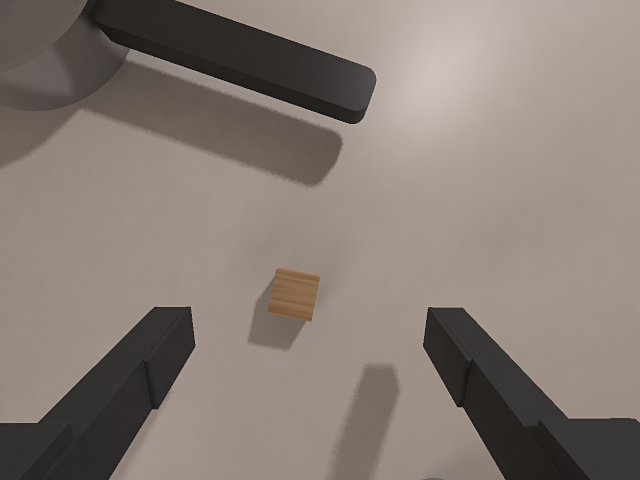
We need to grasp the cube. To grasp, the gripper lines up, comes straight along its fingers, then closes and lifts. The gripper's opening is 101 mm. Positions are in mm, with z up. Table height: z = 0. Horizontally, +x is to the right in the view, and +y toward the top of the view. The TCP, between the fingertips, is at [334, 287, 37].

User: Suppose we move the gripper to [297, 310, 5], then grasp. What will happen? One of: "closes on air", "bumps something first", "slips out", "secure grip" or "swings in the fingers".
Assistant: secure grip

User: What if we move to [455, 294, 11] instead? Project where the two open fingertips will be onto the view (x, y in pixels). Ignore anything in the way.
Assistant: [444, 302] and [629, 302]
